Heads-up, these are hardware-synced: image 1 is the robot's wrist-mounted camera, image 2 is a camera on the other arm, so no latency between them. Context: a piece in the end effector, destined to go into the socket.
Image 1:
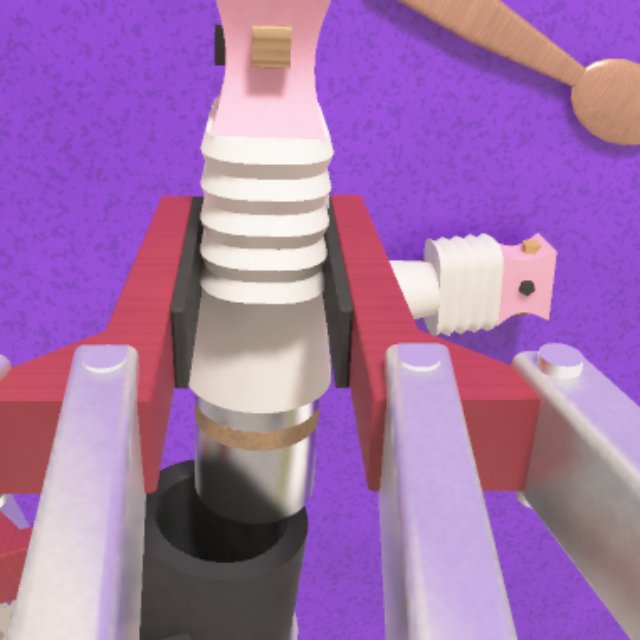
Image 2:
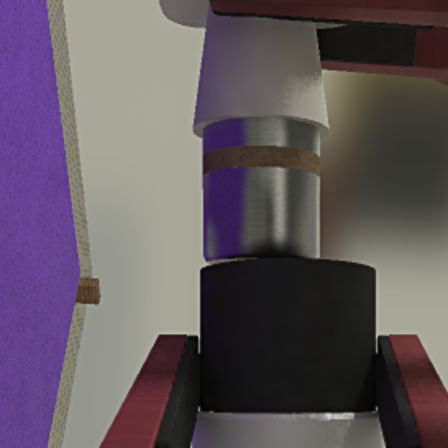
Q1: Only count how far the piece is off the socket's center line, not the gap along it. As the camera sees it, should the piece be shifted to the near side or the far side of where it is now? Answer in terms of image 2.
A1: the near side

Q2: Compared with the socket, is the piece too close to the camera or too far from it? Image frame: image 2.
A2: Too far

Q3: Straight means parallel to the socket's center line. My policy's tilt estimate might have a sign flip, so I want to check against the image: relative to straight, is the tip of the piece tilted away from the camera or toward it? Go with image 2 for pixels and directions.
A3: The tip is tilted away from the camera.
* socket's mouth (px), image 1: [220, 512]
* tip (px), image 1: [254, 485]
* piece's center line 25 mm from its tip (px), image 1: [258, 366]
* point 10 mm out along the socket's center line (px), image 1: [226, 466]
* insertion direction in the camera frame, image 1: [-0.12, 0.93, 0.36]
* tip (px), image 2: [261, 262]
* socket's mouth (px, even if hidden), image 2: [288, 272]
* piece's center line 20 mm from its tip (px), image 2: [261, 154]
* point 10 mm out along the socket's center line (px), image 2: [288, 216]
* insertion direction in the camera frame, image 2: [0.00, 1.00, 0.00]
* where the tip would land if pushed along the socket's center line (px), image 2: [261, 276]
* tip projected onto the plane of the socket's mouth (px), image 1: [252, 496]
